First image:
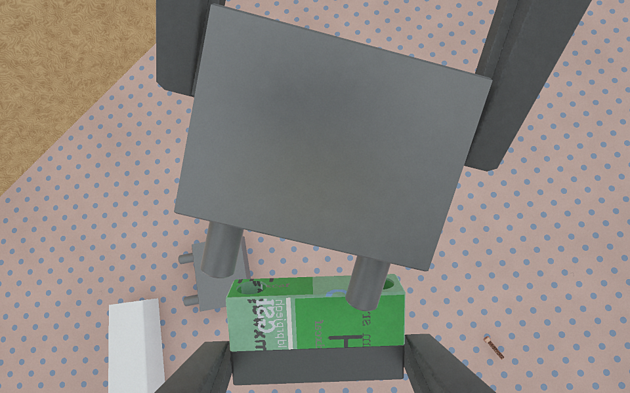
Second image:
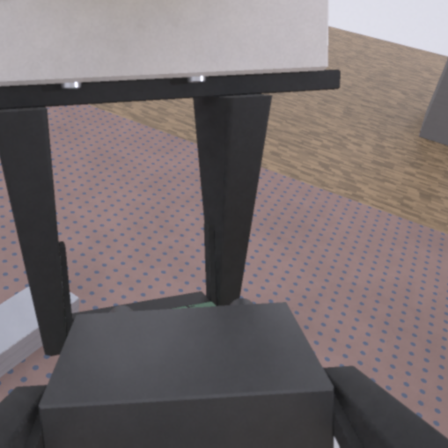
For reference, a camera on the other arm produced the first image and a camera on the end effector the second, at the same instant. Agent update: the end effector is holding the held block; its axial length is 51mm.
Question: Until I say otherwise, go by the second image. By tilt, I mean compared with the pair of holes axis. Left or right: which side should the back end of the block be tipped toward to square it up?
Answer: Right
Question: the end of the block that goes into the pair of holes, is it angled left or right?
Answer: right
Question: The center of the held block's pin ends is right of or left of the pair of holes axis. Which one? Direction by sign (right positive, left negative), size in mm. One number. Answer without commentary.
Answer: 4.9
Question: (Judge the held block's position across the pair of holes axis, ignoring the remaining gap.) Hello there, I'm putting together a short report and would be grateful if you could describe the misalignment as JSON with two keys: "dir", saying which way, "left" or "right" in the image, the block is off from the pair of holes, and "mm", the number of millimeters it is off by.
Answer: {"dir": "right", "mm": 4.9}
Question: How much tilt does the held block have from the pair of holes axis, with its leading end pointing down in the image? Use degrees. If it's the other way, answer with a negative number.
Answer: -1
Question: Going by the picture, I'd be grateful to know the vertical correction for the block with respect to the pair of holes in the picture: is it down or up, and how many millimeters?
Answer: Down, 12.8 mm
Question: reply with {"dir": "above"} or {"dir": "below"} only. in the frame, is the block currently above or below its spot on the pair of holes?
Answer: {"dir": "above"}
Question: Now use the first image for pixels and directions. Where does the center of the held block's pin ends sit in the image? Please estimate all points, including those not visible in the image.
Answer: (289, 288)
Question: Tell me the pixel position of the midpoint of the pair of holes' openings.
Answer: (315, 285)
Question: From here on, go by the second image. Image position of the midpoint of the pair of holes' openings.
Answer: (159, 351)
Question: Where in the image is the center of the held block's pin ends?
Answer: (181, 313)
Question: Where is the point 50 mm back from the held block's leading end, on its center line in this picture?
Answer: (188, 431)
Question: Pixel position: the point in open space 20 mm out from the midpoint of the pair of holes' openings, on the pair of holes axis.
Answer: (180, 389)
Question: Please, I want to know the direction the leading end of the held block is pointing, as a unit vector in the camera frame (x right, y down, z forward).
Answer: [-0.02, -0.17, 0.99]
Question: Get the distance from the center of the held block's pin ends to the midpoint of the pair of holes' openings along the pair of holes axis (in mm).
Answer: 5.4 mm
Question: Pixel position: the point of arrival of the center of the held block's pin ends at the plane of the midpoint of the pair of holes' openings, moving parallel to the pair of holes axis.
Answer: (176, 306)
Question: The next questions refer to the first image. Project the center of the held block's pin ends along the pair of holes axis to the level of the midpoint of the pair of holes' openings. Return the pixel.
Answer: (290, 310)
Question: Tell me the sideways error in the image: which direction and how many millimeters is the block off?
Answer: Left, 6.1 mm
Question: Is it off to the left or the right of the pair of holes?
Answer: left
